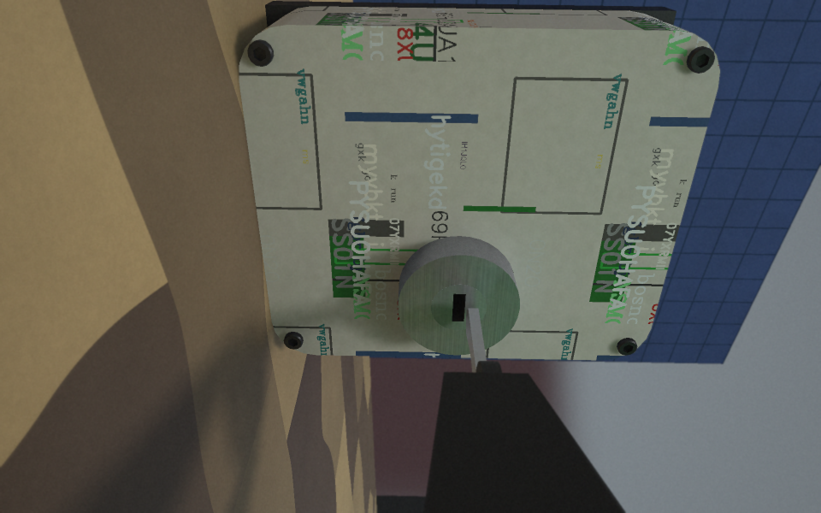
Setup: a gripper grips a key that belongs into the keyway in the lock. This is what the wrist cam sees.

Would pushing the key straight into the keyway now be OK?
Not yet. Move the key 2.8 mm to the left and 1.0 mm nearer to the camera. Then push it straight in.
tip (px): (471, 314)
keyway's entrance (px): (458, 307)
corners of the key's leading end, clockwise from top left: (466, 310), (476, 310), (475, 317), (466, 317)
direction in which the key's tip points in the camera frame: [0.01, -0.49, 0.87]
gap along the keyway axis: 1.7 mm
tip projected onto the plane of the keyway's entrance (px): (470, 309)
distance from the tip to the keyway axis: 3.0 mm
